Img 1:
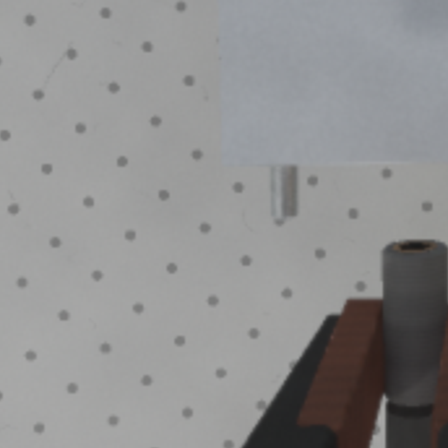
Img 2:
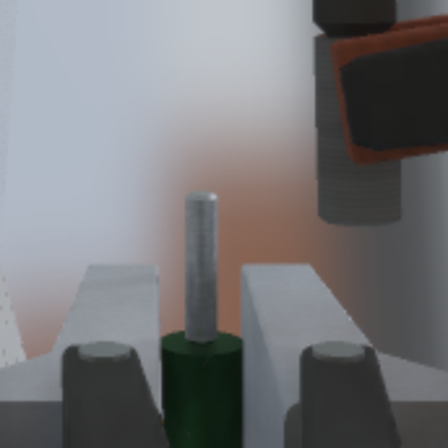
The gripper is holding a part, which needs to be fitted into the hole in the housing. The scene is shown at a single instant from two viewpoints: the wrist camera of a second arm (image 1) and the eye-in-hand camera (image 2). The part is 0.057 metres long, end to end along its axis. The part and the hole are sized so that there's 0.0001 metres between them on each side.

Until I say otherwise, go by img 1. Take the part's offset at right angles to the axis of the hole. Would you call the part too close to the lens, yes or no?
No
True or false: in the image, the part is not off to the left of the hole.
False
